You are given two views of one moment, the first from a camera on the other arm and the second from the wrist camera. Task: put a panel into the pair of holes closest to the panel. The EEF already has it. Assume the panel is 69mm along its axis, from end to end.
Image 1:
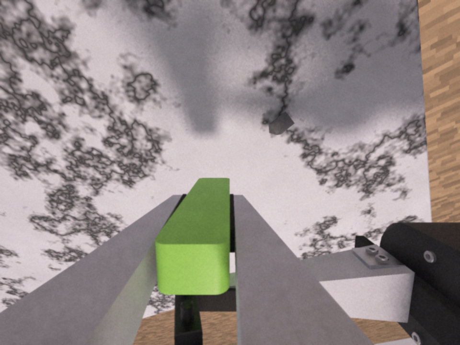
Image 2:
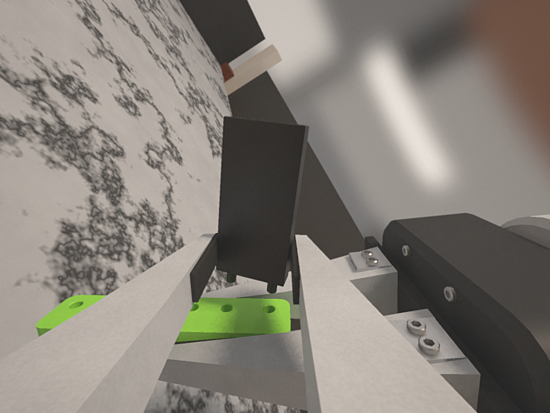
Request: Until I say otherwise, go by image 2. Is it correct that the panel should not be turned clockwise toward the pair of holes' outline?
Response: Yes
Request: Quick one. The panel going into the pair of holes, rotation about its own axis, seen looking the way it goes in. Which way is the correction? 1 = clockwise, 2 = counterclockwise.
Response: 2
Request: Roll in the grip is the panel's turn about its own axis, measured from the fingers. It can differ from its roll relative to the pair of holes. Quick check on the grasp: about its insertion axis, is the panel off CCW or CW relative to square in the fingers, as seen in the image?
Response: CW
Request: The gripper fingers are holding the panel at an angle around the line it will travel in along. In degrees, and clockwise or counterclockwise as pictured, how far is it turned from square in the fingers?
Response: 13 degrees, clockwise
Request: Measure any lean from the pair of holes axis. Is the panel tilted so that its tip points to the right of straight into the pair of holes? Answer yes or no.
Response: no
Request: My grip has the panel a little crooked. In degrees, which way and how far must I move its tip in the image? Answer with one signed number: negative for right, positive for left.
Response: -6°
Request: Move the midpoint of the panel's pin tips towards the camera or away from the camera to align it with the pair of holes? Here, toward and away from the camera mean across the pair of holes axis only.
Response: Towards
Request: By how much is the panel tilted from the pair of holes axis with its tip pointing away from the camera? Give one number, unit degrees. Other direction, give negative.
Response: 2
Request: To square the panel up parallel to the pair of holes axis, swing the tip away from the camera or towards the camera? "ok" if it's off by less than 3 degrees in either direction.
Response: ok
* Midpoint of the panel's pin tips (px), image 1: (185, 287)
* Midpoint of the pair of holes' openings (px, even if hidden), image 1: (189, 260)
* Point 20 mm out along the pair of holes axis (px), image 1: (191, 307)
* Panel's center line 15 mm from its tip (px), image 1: (187, 325)
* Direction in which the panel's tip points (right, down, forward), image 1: [-0.03, -1.00, -0.06]
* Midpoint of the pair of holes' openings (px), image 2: (247, 308)
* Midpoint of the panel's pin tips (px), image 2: (251, 286)
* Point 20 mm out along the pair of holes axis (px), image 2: (246, 267)
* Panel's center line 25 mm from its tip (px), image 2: (256, 233)
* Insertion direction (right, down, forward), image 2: [-0.01, 0.96, 0.27]
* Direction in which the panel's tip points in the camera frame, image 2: [-0.11, 0.95, 0.30]
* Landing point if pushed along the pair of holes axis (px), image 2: (251, 306)
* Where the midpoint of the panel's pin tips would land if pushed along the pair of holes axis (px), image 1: (185, 262)
